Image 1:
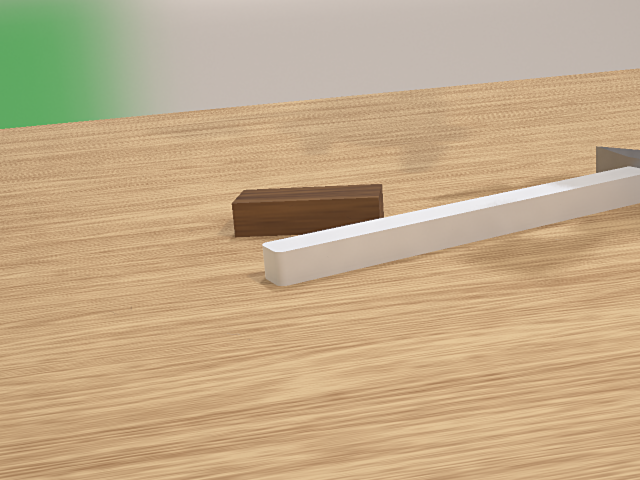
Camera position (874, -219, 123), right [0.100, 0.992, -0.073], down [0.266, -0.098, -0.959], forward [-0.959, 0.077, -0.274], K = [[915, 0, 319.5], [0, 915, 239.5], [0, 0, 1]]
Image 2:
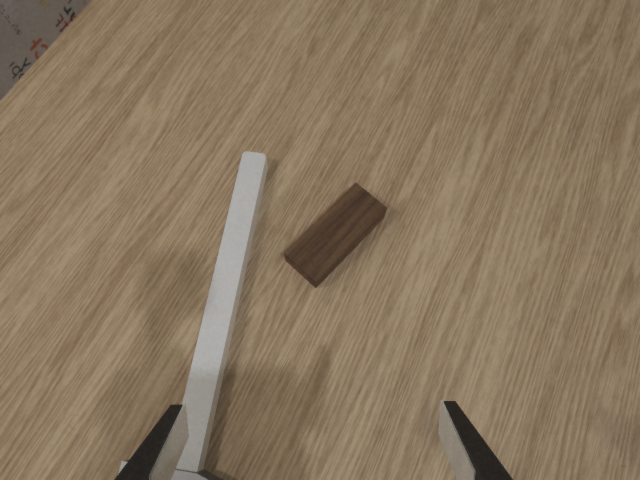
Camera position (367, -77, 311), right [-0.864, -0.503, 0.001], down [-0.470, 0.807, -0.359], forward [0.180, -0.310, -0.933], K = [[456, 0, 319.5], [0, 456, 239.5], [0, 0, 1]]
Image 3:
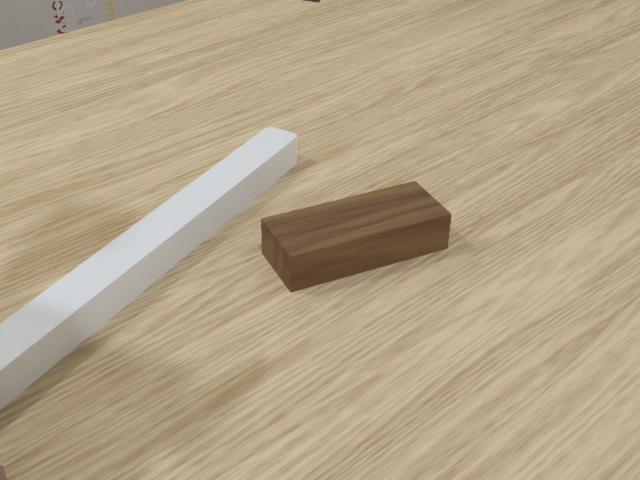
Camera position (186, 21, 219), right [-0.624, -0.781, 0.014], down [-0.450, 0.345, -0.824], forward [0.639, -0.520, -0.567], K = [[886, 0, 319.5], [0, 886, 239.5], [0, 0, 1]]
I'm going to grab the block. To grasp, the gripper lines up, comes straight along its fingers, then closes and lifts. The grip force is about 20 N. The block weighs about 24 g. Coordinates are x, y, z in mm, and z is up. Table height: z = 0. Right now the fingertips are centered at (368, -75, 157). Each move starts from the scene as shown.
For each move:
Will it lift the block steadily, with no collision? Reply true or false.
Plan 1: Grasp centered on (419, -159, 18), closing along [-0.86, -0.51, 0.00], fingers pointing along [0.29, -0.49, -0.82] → false
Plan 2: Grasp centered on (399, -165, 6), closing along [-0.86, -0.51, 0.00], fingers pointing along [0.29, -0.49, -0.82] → false
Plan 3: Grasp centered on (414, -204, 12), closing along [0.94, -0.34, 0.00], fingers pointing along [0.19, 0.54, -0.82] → true
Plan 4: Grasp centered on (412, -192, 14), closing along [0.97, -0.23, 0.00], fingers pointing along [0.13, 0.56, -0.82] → true
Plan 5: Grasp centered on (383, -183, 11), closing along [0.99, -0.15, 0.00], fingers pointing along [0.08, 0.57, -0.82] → false
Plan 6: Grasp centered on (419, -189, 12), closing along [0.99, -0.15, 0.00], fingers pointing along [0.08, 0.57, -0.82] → true
